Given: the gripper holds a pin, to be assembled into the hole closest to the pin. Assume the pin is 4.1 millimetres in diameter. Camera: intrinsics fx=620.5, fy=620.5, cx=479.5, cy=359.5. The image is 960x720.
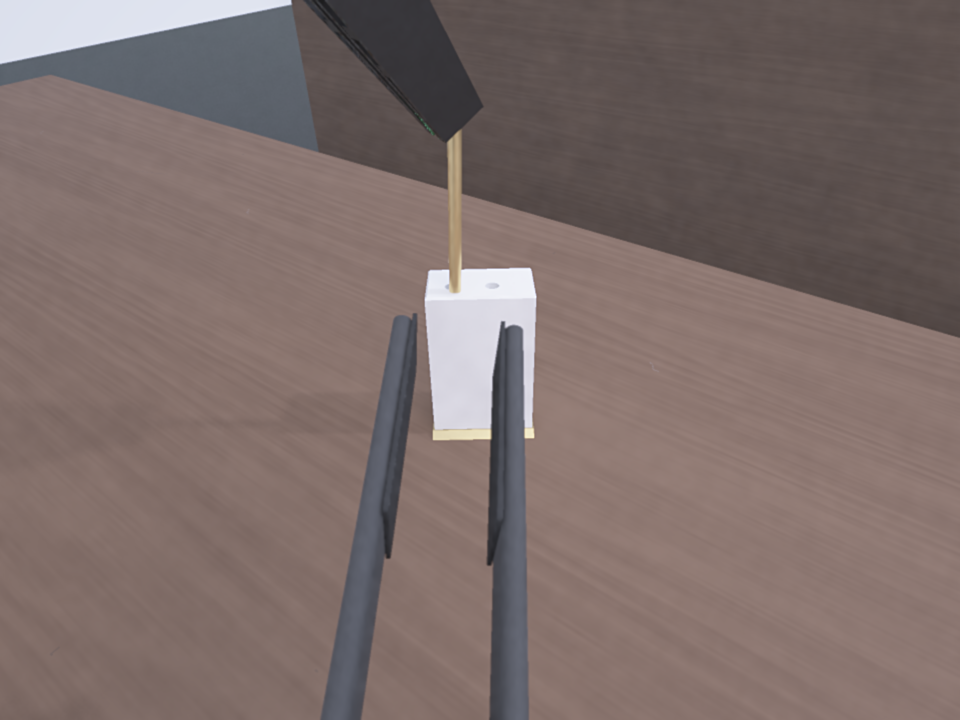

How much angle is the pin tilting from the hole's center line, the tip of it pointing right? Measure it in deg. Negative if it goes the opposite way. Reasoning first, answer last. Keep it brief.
Tip at (455, 290)
30 mm back along its center line: (454, 203)
If it were straight, that would be at (450, 203)
The difference has a component of 3.9 px right
At about 3.26 px/mm, that's 3.9 / 3.26 = 1.2 mm
Its tail end leans asin(1.2 / 30) = 2° that way, so its tip points left
Final answer: -2
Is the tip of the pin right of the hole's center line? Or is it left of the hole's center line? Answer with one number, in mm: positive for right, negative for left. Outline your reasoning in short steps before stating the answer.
Tip at (455, 290), hole at (451, 286)
Gap along the axis ≈ 0.2 mm
Pushed straight in, it lands at (455, 291)
Its miss has a component of 3.0 px right
Scale that way ≈ 2.98 px/mm
Offset = 3.0 / 2.98 = 1.0 mm
Final answer: 1.0
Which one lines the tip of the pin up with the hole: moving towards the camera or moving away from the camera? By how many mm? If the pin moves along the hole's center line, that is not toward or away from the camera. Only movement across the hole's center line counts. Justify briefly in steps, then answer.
Tip at (455, 290), hole at (451, 286)
Gap along the axis ≈ 0.2 mm
Pushed straight in, it lands at (455, 291)
Its miss has a component of 5.1 px towards the camera
Scale that way ≈ 1.36 px/mm
Offset = 5.1 / 1.36 = 3.7 mm
Final answer: Away, 3.7 mm
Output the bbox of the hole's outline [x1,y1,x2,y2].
[444, 283, 459, 289]
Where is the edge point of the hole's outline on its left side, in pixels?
(444, 286)
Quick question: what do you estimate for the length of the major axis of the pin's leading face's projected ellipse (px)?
12 px
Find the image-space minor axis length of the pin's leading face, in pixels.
5 px
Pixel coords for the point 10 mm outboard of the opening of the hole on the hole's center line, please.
(450, 259)
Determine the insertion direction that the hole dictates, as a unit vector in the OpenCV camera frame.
[0.02, 0.83, 0.55]
